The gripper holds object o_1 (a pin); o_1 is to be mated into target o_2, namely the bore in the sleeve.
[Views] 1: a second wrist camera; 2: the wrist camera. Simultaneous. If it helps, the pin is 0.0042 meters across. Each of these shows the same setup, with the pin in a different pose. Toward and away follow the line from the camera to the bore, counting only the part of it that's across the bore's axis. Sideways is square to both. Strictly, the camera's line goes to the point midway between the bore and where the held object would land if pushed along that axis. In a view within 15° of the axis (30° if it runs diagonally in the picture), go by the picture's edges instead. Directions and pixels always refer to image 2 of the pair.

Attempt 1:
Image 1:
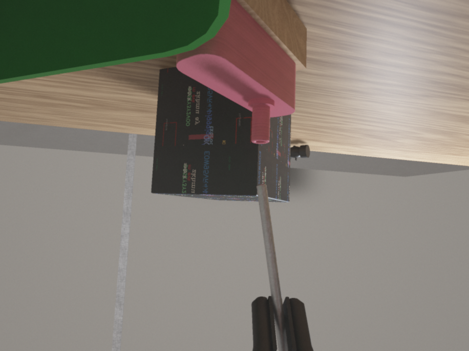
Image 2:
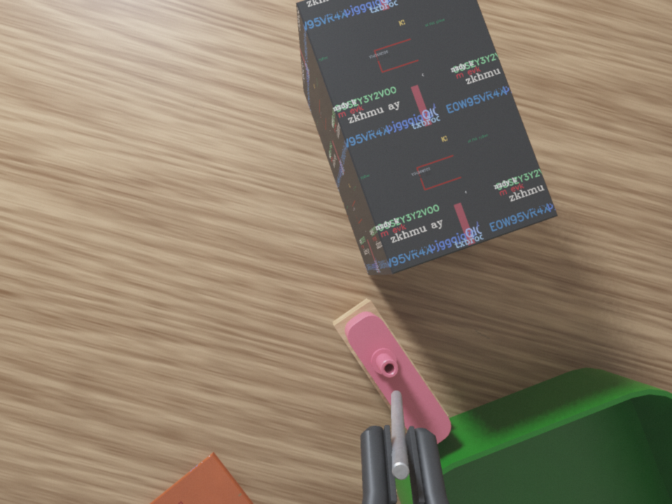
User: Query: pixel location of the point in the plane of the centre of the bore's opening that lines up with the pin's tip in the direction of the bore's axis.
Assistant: [388, 383]
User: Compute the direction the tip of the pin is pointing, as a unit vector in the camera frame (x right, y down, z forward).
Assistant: [0.13, 0.05, 0.99]
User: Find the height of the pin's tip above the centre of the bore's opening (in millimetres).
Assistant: 20

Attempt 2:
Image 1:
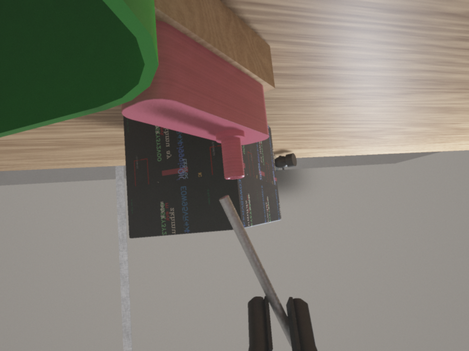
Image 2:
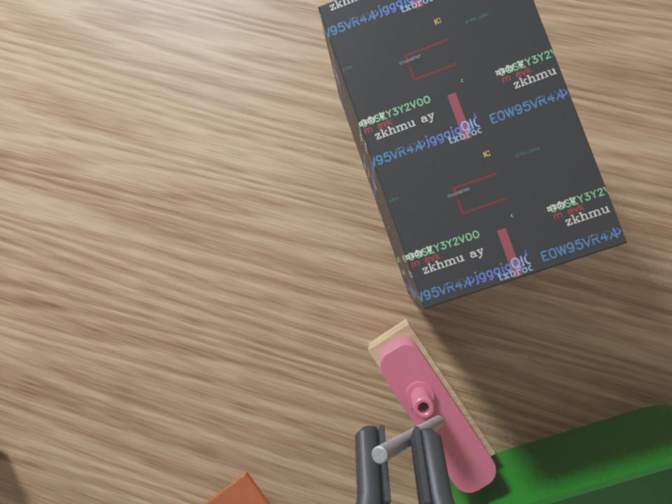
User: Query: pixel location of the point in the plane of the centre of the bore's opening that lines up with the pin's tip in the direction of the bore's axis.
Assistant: [436, 414]
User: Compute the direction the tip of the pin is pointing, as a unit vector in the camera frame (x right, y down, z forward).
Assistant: [0.44, 0.21, 0.87]
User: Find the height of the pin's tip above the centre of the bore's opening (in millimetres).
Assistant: 7

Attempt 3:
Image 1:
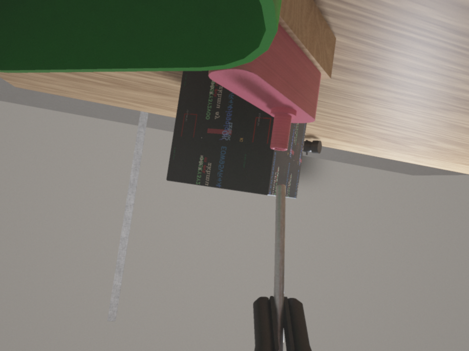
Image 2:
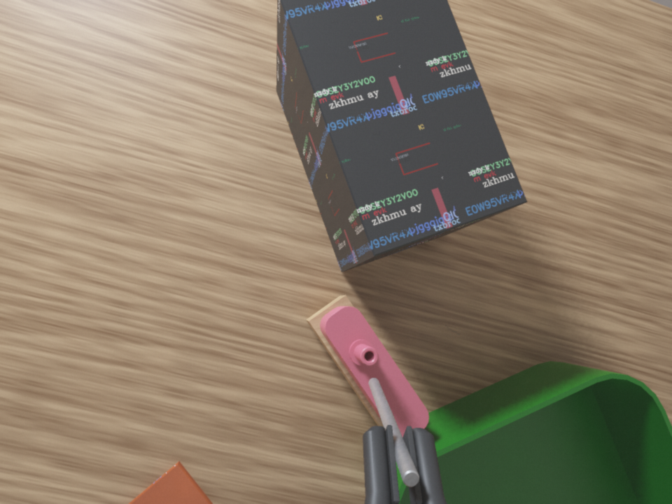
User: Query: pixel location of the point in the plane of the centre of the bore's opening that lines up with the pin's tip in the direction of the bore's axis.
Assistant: [365, 375]
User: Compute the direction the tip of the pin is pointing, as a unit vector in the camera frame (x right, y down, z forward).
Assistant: [-0.04, -0.05, 1.00]
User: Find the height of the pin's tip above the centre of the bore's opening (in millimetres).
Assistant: 17

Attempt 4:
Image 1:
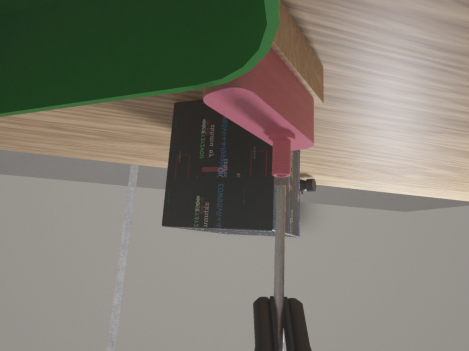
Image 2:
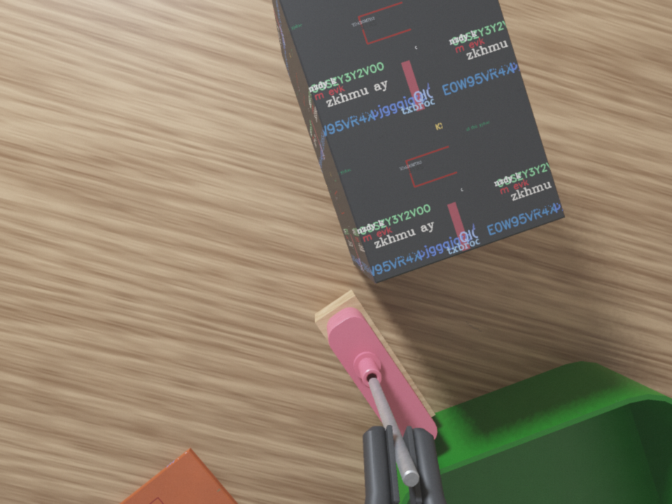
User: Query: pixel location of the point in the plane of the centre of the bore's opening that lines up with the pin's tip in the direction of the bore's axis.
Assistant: [372, 378]
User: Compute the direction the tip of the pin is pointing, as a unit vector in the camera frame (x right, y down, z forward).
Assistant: [-0.04, -0.05, 1.00]
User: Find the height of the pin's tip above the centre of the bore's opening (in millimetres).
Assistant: 4

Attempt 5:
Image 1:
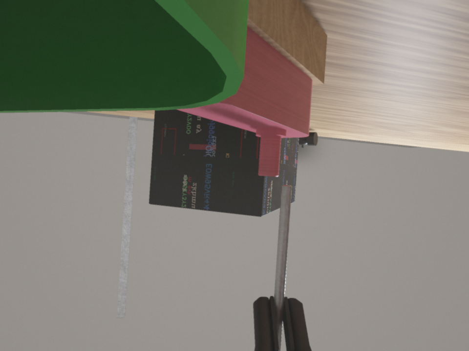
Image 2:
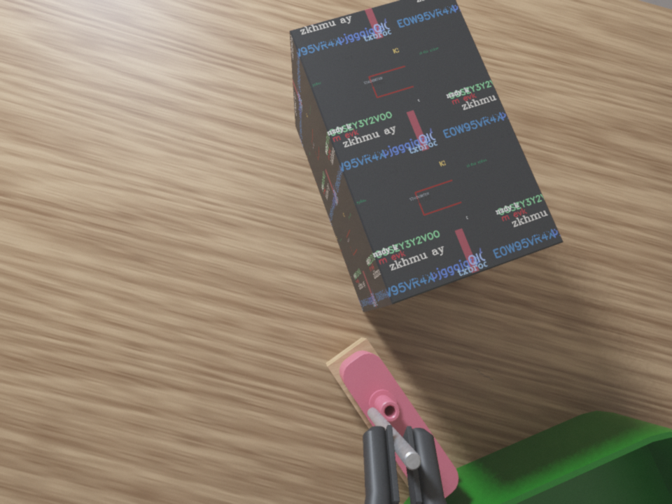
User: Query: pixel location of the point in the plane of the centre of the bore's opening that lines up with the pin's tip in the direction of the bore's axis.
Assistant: [371, 411]
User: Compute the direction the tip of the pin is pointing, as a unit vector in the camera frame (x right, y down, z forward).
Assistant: [-0.06, 0.19, 0.98]
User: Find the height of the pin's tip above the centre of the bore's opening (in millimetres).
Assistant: 3

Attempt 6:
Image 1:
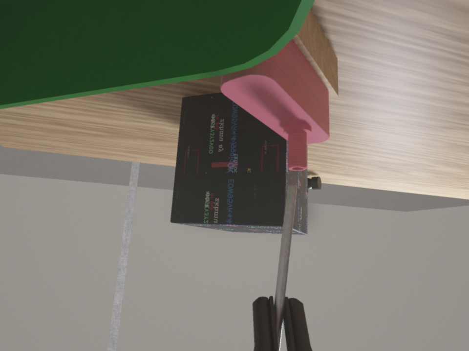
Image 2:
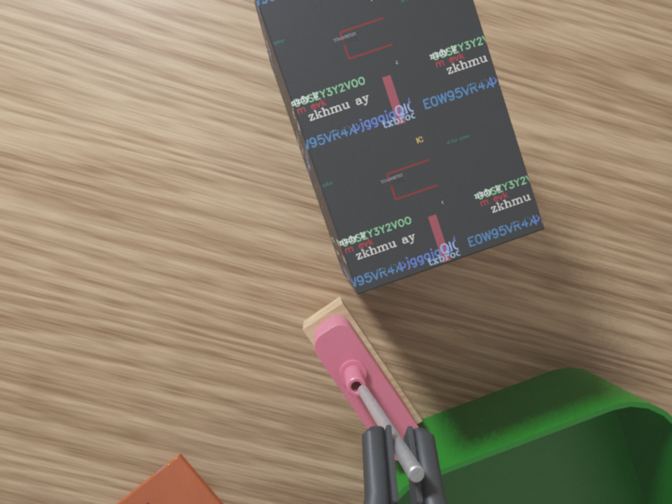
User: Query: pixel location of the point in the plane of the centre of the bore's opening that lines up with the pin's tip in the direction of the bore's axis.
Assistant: [360, 383]
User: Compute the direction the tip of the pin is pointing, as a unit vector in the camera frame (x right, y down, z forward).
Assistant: [-0.13, 0.01, 0.99]
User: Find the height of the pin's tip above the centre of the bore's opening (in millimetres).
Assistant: 7
